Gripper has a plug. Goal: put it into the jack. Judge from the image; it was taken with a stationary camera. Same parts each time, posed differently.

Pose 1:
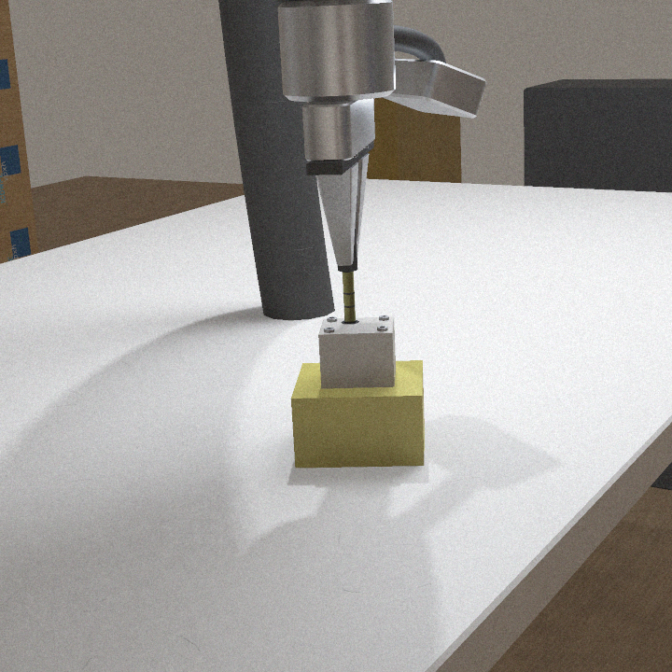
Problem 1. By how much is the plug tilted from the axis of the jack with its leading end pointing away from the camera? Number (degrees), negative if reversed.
0

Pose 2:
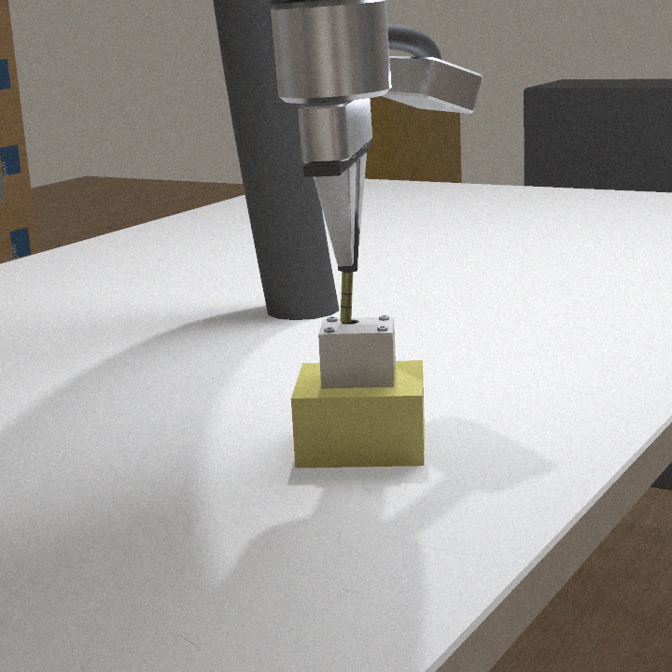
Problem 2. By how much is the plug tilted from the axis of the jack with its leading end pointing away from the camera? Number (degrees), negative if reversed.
-1

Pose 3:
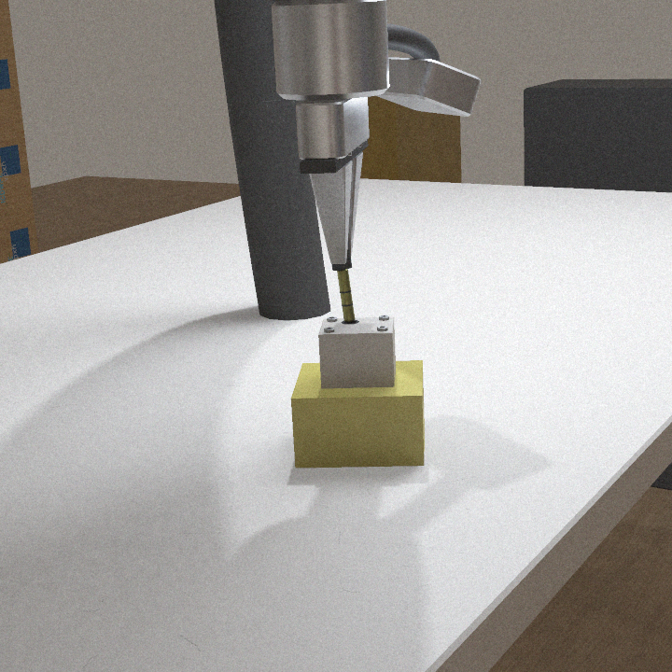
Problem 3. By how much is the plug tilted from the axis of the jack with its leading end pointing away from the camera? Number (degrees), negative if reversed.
-4

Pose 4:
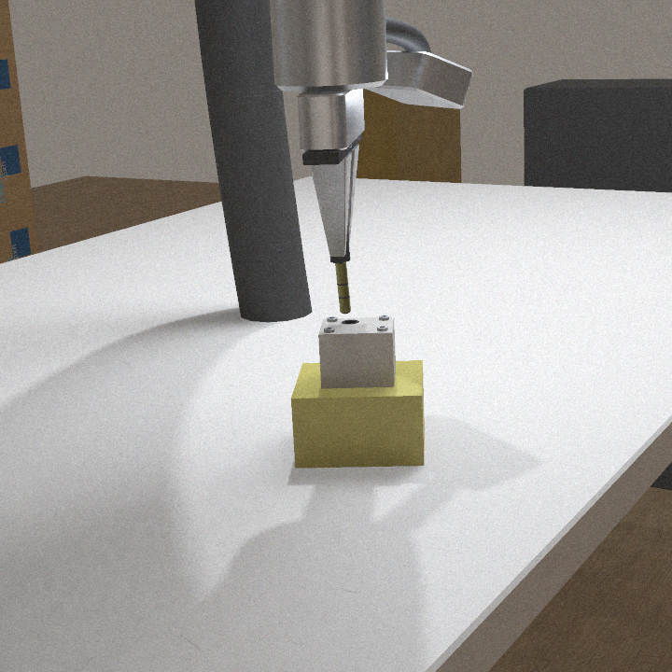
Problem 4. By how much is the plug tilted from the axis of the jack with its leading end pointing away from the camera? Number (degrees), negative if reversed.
0

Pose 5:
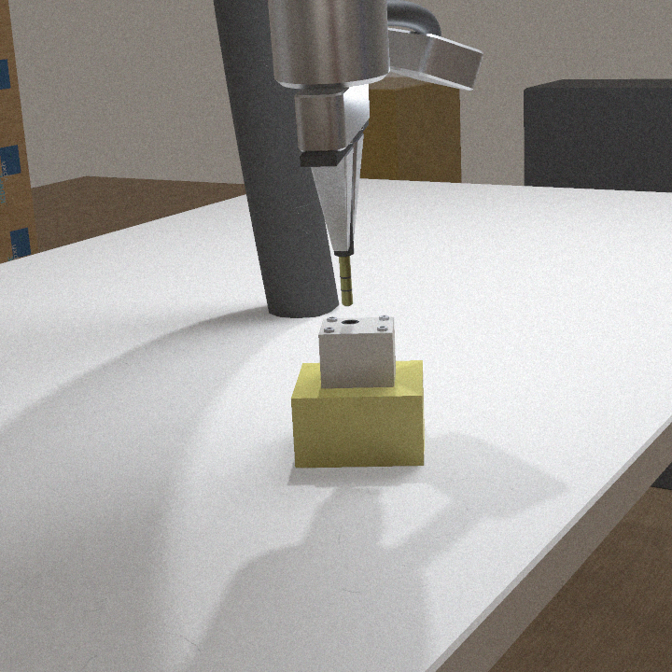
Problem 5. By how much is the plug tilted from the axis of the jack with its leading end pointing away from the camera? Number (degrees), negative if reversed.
5

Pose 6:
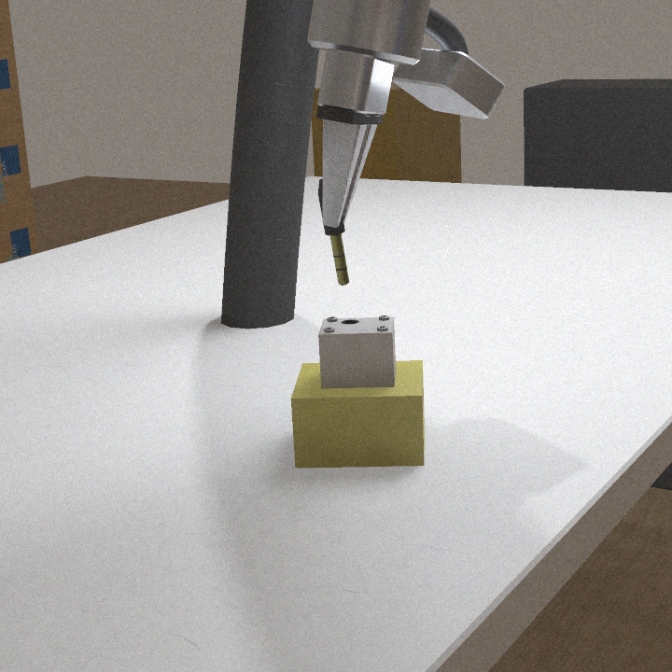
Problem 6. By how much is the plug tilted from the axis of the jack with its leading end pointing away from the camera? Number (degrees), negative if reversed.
5

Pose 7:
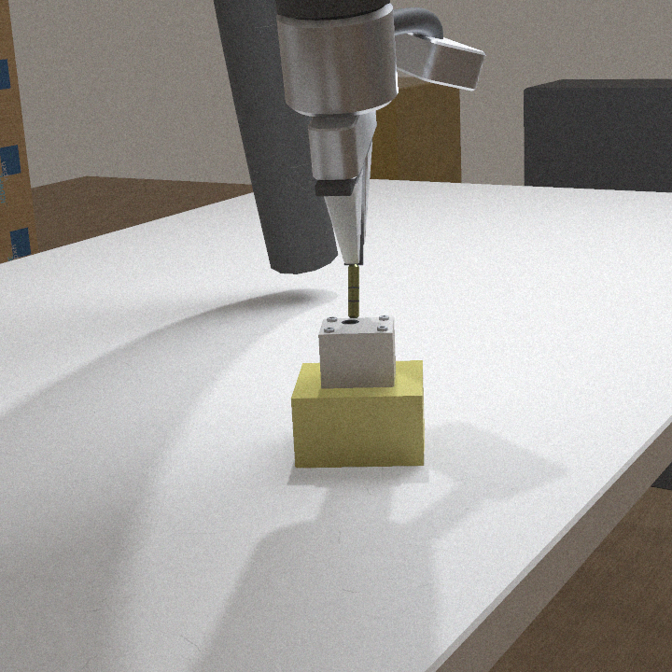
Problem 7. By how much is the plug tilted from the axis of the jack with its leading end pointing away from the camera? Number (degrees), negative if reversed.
-18

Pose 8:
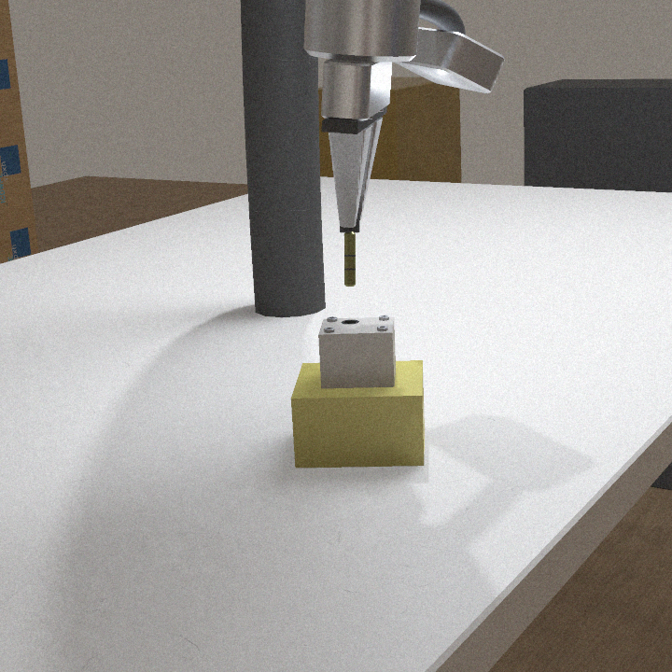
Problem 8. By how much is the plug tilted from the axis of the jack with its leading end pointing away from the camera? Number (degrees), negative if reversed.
-15
